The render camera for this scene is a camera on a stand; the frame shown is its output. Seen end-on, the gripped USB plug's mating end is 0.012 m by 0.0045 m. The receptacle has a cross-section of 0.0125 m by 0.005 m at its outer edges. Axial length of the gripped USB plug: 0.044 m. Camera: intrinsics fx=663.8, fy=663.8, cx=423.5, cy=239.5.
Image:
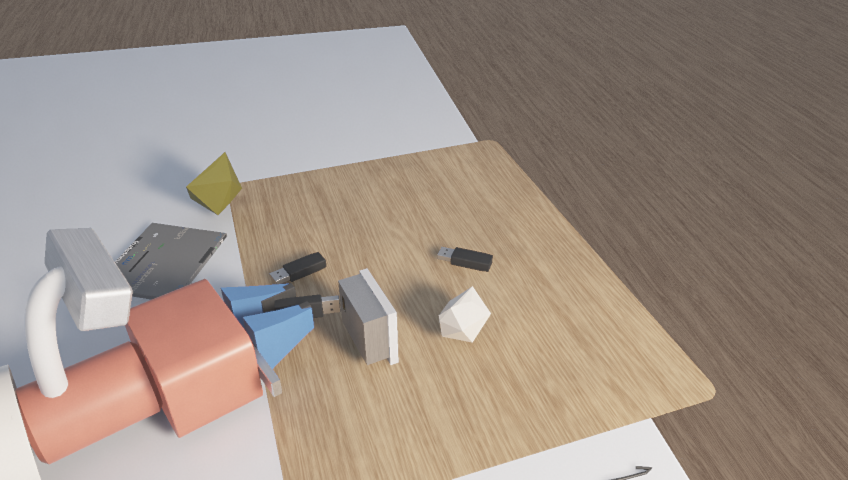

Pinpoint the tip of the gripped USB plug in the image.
(339, 303)
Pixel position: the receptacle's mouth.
(343, 303)
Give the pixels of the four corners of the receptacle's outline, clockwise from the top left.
(341, 294), (344, 299), (345, 312), (343, 308)
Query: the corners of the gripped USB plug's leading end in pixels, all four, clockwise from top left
(338, 295), (340, 307), (340, 312), (339, 299)
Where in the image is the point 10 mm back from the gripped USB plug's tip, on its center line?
(325, 305)
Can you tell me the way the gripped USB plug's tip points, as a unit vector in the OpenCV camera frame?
[0.99, -0.10, 0.11]
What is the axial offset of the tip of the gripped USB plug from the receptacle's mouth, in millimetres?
2.6
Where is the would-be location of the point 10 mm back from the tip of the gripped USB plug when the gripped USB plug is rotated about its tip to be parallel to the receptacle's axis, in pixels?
(326, 308)
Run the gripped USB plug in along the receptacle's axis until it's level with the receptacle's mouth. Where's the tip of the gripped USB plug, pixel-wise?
(343, 302)
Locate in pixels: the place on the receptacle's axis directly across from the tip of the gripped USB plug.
(340, 304)
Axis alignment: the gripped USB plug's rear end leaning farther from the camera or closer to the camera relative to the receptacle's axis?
Farther
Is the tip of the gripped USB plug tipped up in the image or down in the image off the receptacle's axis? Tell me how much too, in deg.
11 degrees down
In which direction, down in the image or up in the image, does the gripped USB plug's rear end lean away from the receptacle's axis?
Up
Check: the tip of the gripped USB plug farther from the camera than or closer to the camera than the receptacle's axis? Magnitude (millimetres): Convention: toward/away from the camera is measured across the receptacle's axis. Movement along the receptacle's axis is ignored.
Unclear from this view: somewhere between 5.0 mm closer and 9.0 mm farther. I'd look again from closer, or from another side.
